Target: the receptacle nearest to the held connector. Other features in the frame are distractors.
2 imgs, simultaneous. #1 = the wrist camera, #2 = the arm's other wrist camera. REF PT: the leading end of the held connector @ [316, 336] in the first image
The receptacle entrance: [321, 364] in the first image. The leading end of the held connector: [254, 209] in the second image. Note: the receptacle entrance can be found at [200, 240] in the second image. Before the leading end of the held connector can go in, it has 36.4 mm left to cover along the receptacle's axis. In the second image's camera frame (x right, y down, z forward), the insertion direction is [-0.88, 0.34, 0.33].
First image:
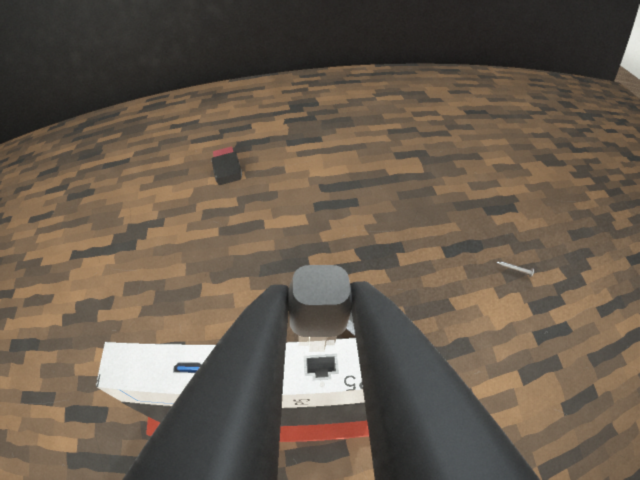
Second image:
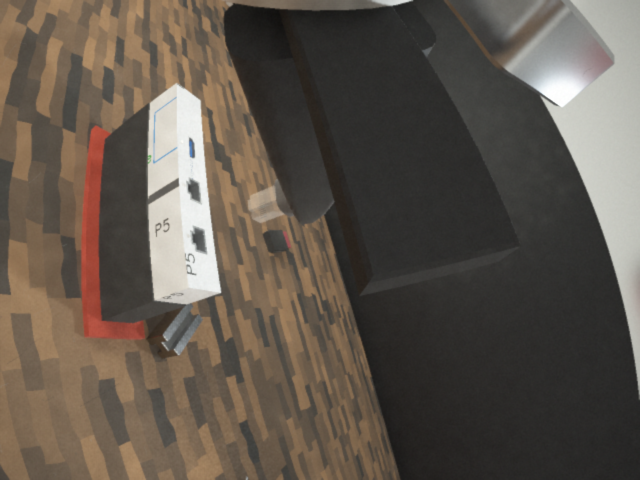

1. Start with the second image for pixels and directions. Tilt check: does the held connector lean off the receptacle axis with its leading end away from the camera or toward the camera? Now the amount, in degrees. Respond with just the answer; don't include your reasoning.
away, 3 degrees

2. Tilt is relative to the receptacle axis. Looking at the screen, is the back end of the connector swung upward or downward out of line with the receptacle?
downward

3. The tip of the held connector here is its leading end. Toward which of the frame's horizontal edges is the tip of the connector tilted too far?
Toward the top edge

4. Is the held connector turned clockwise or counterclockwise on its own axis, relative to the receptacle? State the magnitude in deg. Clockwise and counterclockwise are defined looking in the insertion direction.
clockwise, 2 degrees

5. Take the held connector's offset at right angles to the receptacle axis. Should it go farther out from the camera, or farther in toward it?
Farther out from the camera, 2.0 mm.

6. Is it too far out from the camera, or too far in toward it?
Too far in toward the camera, 2.0 mm.

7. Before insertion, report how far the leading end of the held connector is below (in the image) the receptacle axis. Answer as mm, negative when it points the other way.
-2.4

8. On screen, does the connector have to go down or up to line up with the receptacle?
Down

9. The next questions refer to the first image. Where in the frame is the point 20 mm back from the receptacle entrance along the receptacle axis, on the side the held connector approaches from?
[320, 347]

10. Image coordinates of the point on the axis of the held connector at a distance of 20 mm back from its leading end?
[319, 308]

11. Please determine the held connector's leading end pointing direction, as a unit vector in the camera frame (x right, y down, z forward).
[-0.03, 0.63, 0.78]

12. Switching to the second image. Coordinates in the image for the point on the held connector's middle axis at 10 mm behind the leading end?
[273, 202]

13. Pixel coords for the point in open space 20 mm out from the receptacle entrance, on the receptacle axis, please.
[230, 226]

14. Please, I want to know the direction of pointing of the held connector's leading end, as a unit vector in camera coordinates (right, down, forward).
[-0.88, 0.29, 0.37]

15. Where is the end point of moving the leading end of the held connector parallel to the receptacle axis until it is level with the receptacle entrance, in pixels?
[196, 236]

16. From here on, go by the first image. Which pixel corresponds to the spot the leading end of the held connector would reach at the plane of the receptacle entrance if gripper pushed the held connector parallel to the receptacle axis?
[318, 371]

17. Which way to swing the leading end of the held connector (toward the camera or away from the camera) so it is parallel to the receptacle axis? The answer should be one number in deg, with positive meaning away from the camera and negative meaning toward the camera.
-1

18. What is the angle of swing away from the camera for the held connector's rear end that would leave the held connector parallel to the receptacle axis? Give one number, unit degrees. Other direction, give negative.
1

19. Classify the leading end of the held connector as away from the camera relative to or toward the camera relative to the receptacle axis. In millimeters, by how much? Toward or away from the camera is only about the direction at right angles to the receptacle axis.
toward, 2.9 mm
